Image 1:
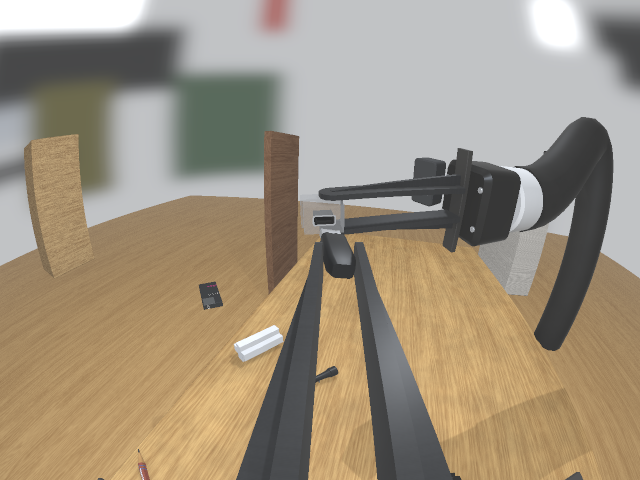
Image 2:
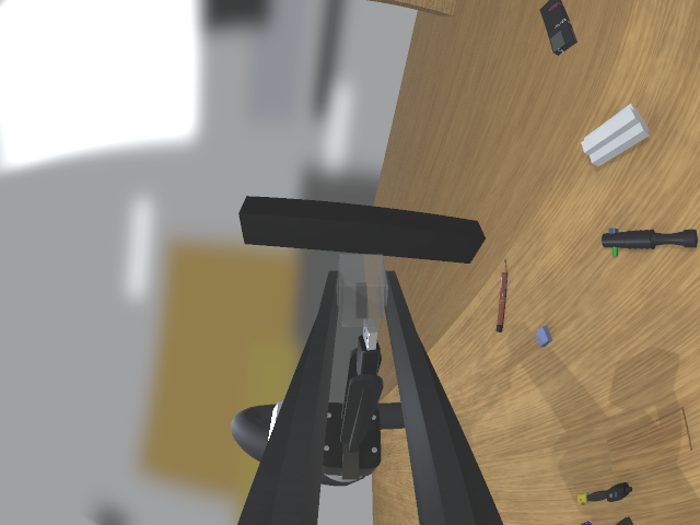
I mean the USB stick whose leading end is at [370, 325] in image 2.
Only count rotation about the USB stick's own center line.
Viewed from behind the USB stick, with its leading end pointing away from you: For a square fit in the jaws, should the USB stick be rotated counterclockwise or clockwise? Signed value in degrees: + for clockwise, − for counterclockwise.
-11

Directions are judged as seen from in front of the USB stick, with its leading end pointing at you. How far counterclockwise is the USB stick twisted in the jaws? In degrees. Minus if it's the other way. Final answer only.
11

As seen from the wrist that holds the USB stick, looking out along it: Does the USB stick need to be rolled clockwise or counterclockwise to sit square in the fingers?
Counterclockwise

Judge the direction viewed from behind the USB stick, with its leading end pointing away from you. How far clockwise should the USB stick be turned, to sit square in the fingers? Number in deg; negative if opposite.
-11
